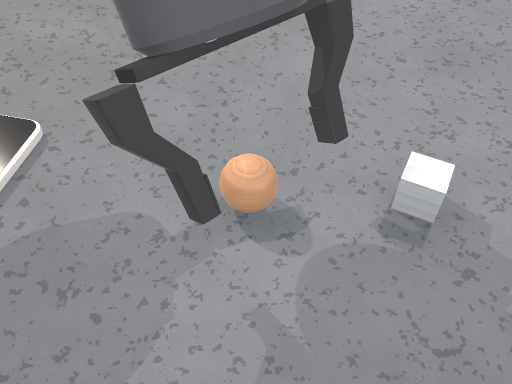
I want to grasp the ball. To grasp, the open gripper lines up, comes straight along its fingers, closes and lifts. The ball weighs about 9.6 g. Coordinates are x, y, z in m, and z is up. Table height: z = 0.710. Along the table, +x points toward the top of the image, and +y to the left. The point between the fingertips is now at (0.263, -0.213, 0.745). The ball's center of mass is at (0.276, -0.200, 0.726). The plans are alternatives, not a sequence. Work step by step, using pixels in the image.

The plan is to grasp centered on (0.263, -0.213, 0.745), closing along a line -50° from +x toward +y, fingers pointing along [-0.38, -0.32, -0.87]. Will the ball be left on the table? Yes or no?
Open fingertips: (214, 210) and (326, 143)
Their height above the table: 0.035 m
Way in: clear.
Between the pads: nothing. They close 0.005 m to the side of it.
Answer: Yes

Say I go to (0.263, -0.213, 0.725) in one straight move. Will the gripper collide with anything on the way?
Path of the gripper's tip: (274, 174) to (272, 202)
Height above the table: 0.035 m to 0.015 m
Nothing is in the way.
Answer: No

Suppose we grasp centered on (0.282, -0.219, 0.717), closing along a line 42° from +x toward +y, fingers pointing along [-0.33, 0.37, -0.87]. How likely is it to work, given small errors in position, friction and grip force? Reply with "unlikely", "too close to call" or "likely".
Open fingertips: (239, 152) and (330, 225)
Their height above the table: 0.007 m
Way in: clear.
The fingers overlap it by 0.008 m from their tips.
They only catch its edge, so the first finger pushes it aside.
Answer: unlikely

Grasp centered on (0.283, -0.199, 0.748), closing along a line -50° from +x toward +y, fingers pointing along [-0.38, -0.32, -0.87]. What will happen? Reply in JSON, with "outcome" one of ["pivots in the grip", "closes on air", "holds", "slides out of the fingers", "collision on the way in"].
Open fingertips: (187, 174) and (298, 113)
Their height above the table: 0.038 m
Way in: clear.
Between the pads: nothing. They close 0.007 m short of it.
Answer: {"outcome": "closes on air"}
